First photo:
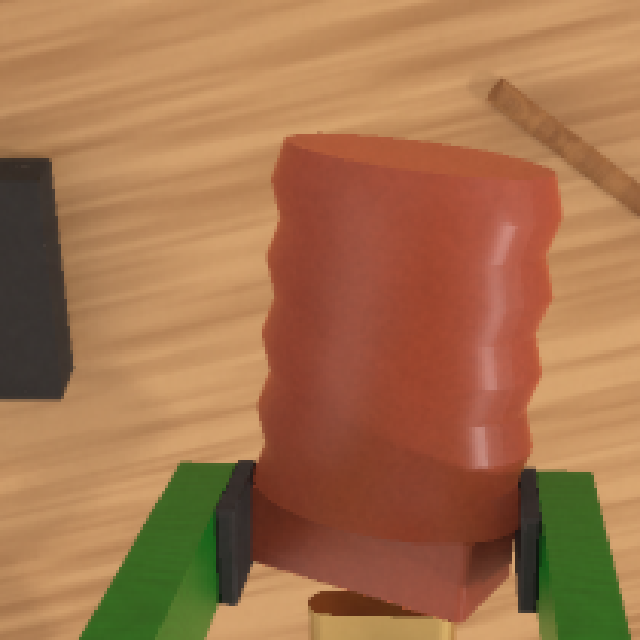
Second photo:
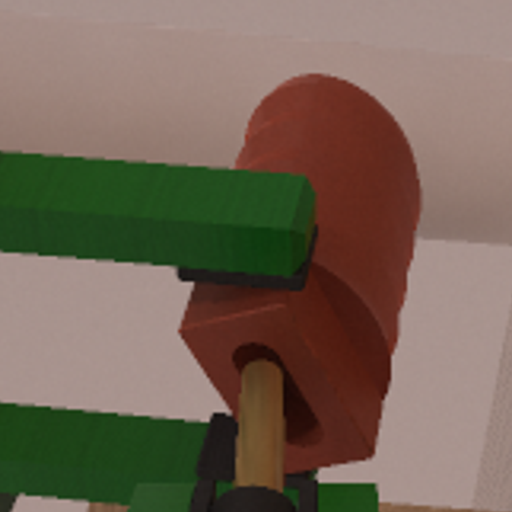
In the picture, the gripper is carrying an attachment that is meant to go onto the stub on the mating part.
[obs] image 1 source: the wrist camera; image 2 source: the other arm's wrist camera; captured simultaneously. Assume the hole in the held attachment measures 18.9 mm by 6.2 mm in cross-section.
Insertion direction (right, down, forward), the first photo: [-0.02, 0.89, 0.45]
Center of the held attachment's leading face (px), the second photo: (279, 397)
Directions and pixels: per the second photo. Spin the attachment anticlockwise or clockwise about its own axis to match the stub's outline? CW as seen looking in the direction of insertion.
Anticlockwise
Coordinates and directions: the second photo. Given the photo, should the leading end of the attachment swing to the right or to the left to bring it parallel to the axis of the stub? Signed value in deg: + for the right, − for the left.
9
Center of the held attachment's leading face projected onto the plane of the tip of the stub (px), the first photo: (379, 595)
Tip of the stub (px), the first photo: (382, 603)
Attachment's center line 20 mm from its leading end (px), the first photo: (394, 408)
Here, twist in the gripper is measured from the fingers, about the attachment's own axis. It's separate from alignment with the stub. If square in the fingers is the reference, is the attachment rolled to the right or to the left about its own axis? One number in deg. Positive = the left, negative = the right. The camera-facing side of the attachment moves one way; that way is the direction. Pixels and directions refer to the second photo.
23
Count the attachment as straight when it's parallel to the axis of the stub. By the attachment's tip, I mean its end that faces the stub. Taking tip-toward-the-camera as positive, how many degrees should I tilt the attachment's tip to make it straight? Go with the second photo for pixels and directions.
5 degrees
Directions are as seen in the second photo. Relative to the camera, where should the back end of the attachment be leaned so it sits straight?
Away from the camera
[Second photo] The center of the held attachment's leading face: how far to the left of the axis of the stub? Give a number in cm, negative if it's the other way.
-0.17
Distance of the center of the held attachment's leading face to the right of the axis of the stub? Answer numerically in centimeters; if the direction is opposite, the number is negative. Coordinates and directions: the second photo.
0.17
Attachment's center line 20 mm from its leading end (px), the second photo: (305, 290)
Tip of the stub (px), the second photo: (264, 415)
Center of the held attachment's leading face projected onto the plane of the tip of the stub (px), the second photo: (278, 417)
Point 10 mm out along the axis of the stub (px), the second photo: (267, 362)
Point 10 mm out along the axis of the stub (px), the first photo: (381, 532)
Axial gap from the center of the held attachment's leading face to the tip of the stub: 0.38 cm
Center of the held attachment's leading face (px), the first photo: (379, 568)
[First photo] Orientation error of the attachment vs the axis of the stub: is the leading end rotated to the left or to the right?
Left
